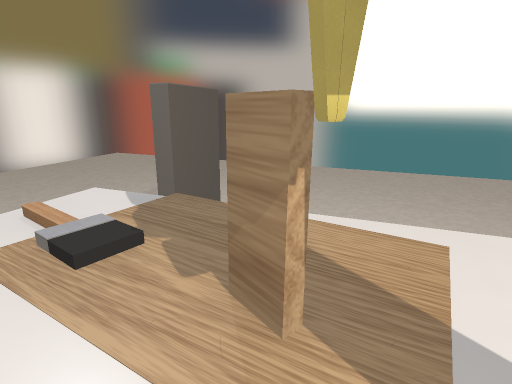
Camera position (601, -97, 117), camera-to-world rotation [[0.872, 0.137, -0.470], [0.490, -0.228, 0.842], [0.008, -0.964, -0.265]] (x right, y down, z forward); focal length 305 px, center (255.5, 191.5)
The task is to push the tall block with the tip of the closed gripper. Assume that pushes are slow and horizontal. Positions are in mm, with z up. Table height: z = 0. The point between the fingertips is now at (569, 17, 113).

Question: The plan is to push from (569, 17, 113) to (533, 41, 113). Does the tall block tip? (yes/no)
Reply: yes
